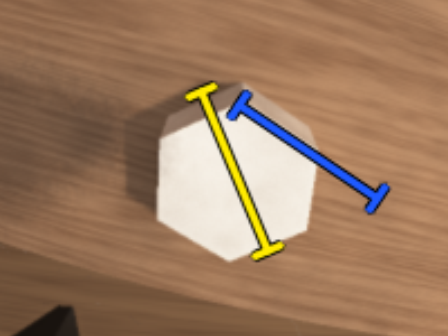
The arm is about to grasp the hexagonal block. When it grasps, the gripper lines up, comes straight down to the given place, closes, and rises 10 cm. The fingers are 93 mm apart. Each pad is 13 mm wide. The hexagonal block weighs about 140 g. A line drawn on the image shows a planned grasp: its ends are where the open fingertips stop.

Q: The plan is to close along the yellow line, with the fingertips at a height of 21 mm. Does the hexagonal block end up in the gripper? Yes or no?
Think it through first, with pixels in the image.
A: Open fingertips: [201, 91] and [267, 250]
Way in: clear.
The fingers overlap it by 12 mm from their tips.
Width at the pads: 74 mm
Once gripped, the pads press on it about 5° from head-on.
Weight: about 140 g
Center of mass: [235, 172], 0 mm horizontally from the middle of where it's gripped
The pads can hold that.
Answer: Yes
